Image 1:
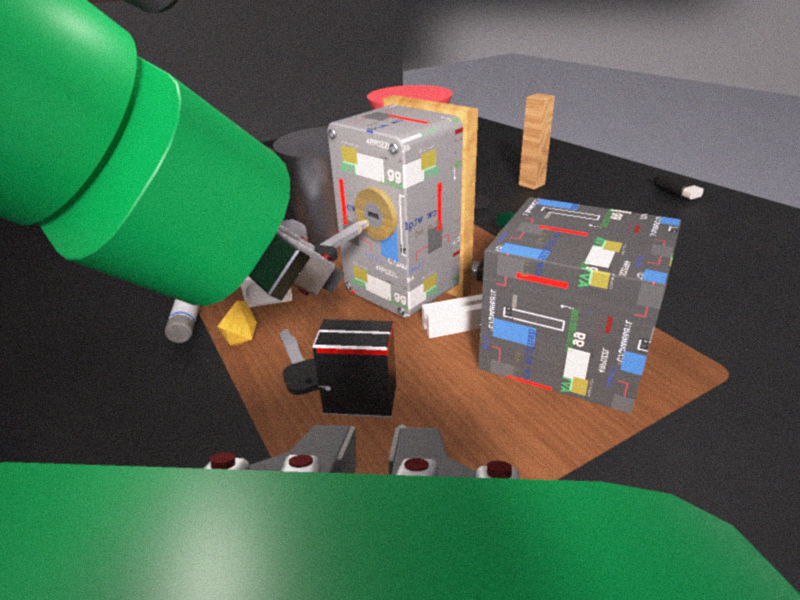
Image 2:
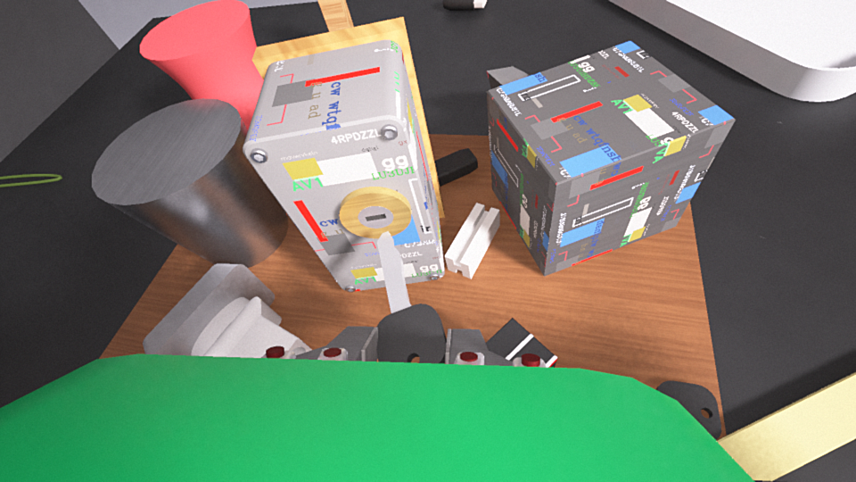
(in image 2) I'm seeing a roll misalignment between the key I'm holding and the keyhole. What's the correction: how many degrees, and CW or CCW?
7.3° CW
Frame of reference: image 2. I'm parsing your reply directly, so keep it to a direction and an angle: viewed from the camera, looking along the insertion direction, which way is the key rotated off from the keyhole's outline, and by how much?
counterclockwise 7.3°
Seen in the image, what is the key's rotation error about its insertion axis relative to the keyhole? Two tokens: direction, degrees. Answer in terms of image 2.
anticlockwise 7.3
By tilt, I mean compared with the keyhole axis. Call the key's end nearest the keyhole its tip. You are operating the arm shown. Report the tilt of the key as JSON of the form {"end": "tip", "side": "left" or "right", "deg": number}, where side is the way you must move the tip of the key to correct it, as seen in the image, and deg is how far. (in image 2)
{"end": "tip", "side": "right", "deg": 9.5}
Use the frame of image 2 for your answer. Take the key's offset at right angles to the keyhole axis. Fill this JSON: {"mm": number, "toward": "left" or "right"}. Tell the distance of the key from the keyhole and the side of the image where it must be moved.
{"mm": 4.1, "toward": "left"}
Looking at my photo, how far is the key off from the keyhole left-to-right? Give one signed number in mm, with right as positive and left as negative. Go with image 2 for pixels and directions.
+4.1 mm
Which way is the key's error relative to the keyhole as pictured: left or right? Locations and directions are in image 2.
Right
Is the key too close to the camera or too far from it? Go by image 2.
Too close
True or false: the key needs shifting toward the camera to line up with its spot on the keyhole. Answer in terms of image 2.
False
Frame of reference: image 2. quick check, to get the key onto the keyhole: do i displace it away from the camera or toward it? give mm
away from the camera, 1.3 mm
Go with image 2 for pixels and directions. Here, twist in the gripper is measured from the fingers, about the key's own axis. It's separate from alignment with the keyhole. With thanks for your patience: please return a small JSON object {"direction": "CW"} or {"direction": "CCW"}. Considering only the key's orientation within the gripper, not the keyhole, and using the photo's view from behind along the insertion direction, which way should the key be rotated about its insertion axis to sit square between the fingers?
{"direction": "CW"}
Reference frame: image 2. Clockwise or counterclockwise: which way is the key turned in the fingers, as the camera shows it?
counterclockwise
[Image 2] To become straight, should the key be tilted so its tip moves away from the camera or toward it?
It should be tilted so its tip moves toward the camera.
